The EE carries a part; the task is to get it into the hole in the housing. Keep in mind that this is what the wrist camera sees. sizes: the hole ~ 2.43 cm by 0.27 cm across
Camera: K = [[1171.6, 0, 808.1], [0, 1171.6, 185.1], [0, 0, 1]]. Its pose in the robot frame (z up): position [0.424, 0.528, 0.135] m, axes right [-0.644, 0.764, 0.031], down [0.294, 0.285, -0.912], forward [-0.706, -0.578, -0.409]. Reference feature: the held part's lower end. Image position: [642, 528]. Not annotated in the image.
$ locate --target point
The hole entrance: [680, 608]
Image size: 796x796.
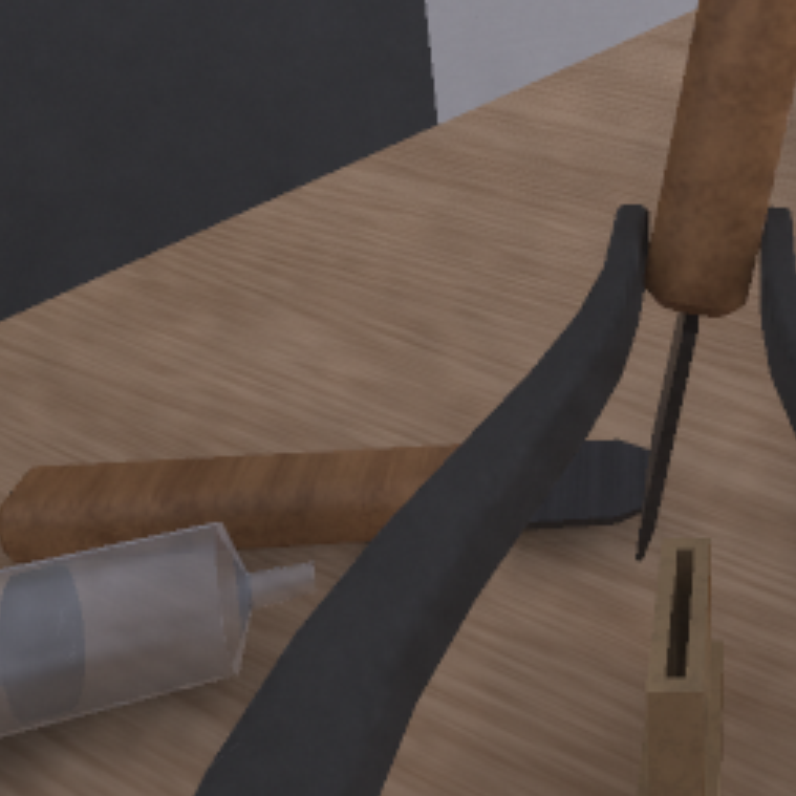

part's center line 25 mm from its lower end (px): [677, 367]
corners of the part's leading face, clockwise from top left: [643, 499], [649, 500], [642, 561], [635, 560]
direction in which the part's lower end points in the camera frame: [-0.22, 0.93, 0.28]
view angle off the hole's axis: 46°
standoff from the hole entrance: 11.2 mm
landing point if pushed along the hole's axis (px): [644, 591]
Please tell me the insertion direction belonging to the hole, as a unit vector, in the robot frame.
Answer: [0.00, 0.00, -1.00]
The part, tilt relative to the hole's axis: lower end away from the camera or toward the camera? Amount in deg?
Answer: 6° toward
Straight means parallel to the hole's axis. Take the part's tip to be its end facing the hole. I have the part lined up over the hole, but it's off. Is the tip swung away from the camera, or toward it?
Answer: Toward the camera.
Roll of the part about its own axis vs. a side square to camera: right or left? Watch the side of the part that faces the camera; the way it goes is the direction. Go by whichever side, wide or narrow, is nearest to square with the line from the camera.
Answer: right
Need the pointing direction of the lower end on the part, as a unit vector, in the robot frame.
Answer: [0.22, -0.07, -0.97]
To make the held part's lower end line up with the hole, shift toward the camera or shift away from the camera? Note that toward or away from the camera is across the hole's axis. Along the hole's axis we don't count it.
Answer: toward
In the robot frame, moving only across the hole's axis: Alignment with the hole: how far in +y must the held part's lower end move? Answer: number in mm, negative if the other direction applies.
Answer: +6.2
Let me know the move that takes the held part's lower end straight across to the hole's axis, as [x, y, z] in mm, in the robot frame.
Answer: [-1.1, 6.2, 0.0]
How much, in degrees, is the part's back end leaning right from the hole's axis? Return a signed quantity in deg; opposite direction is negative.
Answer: +12
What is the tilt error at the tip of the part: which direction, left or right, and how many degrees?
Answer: Left, 12°
